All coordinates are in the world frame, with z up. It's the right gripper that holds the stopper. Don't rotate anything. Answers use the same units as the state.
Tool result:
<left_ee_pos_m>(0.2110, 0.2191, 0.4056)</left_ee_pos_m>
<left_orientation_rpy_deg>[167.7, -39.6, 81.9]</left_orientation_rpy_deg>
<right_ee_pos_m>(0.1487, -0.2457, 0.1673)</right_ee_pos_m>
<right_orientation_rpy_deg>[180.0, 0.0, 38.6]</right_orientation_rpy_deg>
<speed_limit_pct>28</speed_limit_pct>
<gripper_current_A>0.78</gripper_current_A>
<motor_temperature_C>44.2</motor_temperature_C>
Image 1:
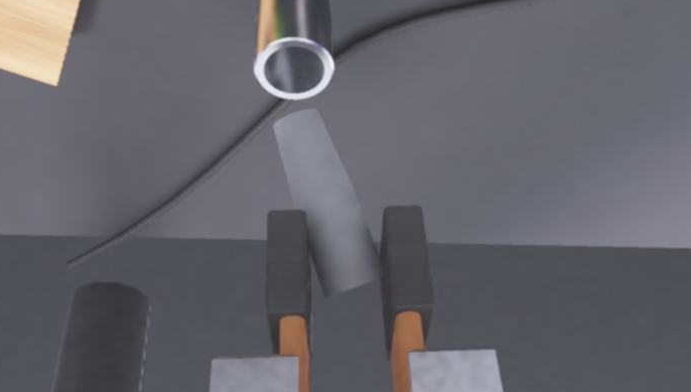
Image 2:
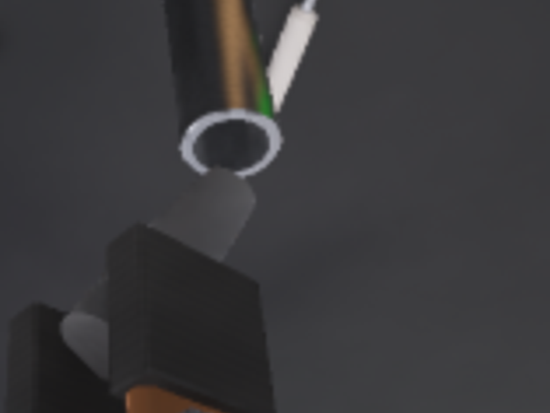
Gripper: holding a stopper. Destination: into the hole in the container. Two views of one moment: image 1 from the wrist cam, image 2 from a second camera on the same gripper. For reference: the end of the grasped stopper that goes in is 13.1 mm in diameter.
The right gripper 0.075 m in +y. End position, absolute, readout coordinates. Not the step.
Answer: (0.1487, -0.1707, 0.1673)
